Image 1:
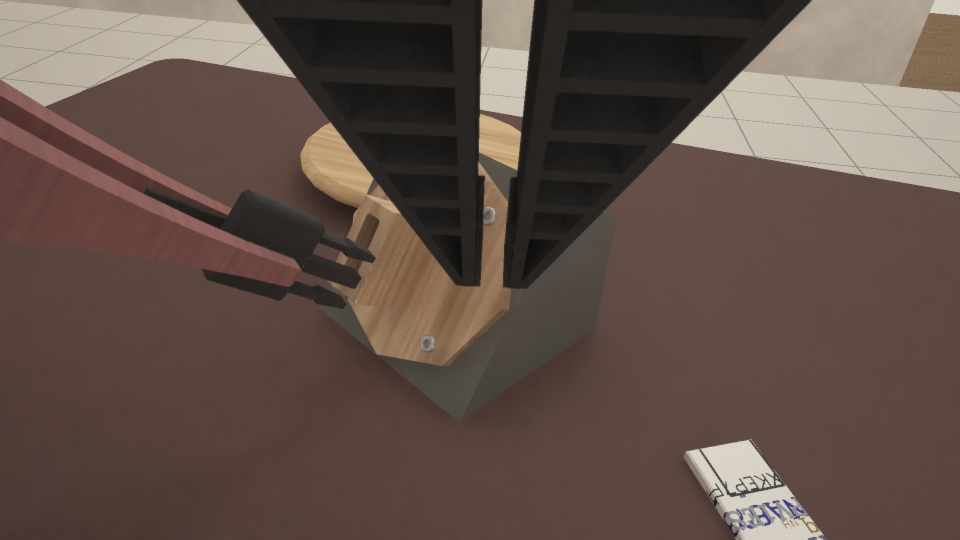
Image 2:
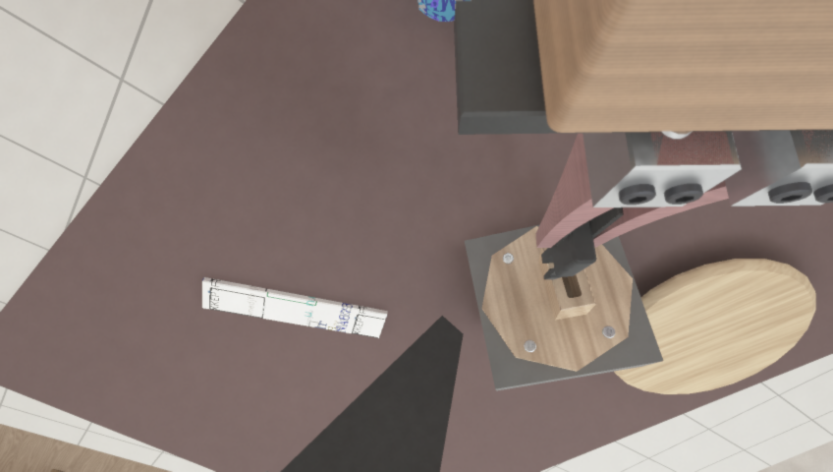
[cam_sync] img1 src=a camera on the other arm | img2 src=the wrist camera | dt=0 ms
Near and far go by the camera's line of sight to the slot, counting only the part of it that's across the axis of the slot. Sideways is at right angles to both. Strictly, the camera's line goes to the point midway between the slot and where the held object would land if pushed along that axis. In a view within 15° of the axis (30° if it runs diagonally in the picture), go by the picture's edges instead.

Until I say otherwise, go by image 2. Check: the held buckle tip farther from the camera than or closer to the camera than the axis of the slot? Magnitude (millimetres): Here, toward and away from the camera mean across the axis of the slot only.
2 mm farther
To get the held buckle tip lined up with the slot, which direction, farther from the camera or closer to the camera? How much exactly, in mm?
2 mm closer
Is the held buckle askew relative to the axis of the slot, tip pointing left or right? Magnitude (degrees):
11 degrees left
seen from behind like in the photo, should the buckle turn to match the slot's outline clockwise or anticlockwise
anticlockwise
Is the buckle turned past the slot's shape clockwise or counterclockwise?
clockwise
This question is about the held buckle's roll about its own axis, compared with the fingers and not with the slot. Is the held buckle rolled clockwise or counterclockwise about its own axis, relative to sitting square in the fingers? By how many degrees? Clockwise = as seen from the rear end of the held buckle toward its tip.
1 degree counterclockwise
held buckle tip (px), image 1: (355,279)
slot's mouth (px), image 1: (359,248)
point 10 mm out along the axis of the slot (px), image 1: (335,243)
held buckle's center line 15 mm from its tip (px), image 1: (313,264)
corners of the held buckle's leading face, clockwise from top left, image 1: (368,249), (376,257), (343,309), (336,300)
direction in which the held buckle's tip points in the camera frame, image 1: [0.63, 0.28, 0.72]
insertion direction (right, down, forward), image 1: [0.57, 0.13, 0.81]
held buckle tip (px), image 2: (547,259)
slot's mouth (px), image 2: (568,273)
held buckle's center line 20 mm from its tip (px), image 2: (561,246)
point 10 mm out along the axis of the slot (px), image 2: (571,267)
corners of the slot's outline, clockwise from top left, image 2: (554,252), (568,249), (582,295), (568,298)
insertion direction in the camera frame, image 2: [0.19, 0.35, 0.92]
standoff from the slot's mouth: 4 mm
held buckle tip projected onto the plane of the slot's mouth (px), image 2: (546,261)
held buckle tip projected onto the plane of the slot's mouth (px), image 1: (365,280)
